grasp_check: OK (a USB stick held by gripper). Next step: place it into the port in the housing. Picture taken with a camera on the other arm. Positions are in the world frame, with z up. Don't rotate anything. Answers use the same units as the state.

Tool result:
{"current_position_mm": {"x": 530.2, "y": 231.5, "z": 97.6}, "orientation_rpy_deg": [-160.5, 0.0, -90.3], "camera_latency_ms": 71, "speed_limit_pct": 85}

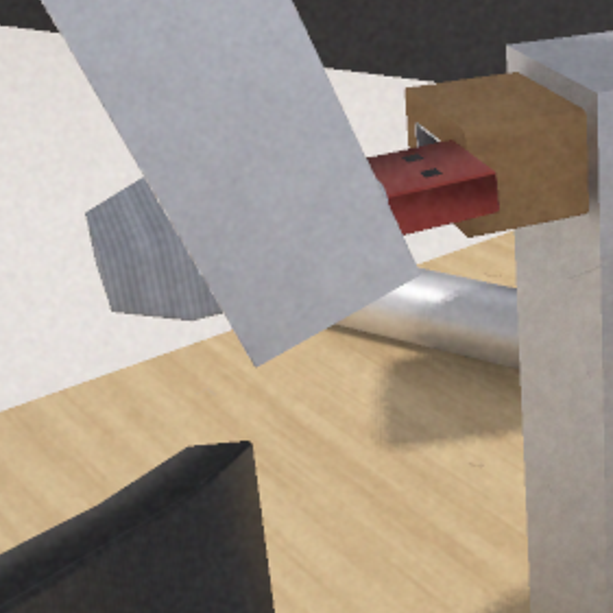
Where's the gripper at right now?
{"x": 530.2, "y": 231.5, "z": 97.6}
